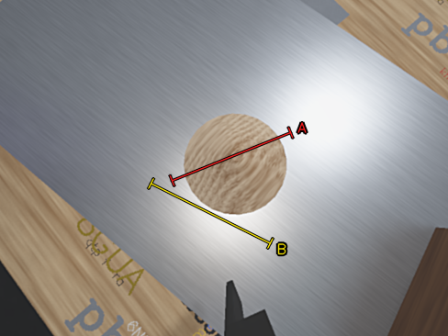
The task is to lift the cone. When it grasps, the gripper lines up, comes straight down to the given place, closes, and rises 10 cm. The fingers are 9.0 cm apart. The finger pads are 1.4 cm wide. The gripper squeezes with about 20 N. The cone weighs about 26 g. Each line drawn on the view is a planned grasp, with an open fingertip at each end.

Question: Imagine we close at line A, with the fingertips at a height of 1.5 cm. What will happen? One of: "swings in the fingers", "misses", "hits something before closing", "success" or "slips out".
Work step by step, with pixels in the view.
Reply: Open fingertips: (172, 180) and (290, 132)
Way in: clear.
The fingers overlap it by 0.9 cm from their tips.
They meet a corner or a slope.
That's too steep for friction to hold.
Answer: slips out
